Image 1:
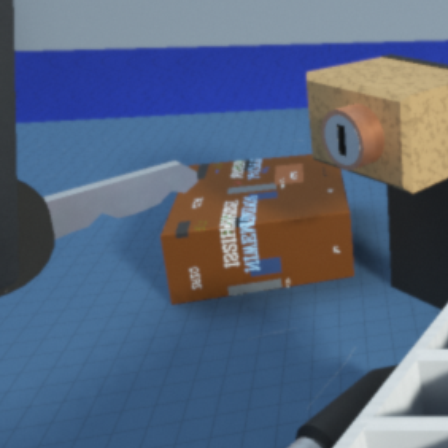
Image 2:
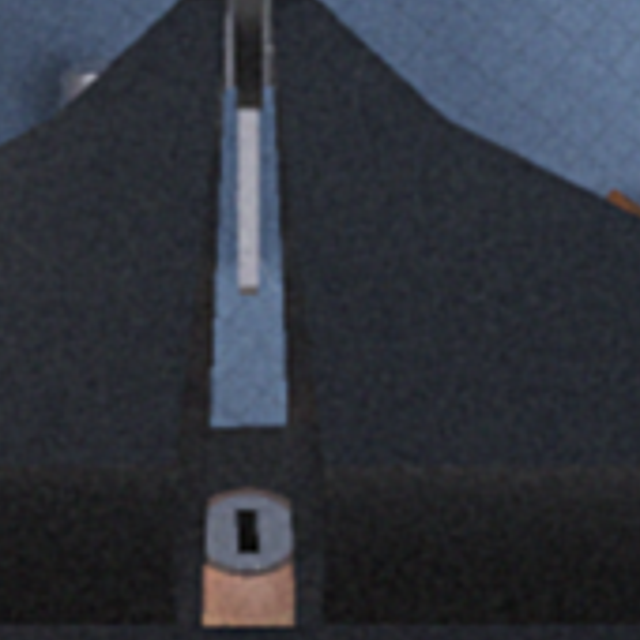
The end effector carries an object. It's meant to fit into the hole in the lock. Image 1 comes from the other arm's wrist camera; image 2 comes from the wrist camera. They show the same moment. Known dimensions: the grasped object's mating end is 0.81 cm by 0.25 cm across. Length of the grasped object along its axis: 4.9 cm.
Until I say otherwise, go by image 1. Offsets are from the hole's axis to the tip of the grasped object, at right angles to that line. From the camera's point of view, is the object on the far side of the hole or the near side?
The near side
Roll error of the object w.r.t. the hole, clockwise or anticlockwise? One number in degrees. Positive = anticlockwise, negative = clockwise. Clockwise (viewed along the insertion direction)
-2
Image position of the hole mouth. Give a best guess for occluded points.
(341, 140)
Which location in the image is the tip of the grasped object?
(194, 175)
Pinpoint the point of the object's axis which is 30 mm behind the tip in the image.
(32, 224)
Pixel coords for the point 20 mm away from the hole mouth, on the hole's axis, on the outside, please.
(277, 160)
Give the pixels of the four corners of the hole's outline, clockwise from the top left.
(336, 123), (344, 126), (346, 156), (339, 154)
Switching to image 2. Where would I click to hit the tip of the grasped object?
(248, 289)
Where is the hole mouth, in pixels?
(247, 530)
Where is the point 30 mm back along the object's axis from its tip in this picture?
(248, 80)
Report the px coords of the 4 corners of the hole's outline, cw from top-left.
(235, 509), (257, 508), (260, 554), (237, 554)
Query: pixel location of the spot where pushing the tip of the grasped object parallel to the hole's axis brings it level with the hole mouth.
(247, 545)
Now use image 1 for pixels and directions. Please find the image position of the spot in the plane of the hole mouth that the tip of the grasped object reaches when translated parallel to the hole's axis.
(341, 130)
